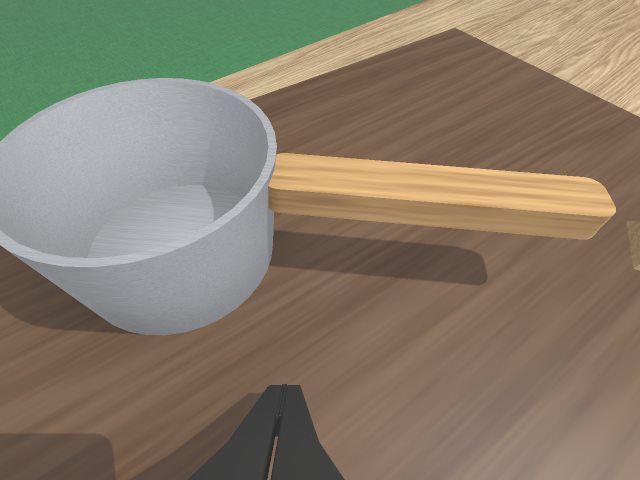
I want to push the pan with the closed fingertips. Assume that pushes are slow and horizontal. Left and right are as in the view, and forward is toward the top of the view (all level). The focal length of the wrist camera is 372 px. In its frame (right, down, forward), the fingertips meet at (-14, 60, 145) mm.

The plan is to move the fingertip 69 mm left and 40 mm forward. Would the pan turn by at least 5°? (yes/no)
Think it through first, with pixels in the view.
The push goes from (284, 392) to (137, 300).
In the view, it goes mostly left.
The center of mass is at (185, 216). Projected to the push's height, it's at (192, 233).
The push's line passes below the center of mass.
Pushing left, below the center of mass, turns it clockwise.
Answer: yes
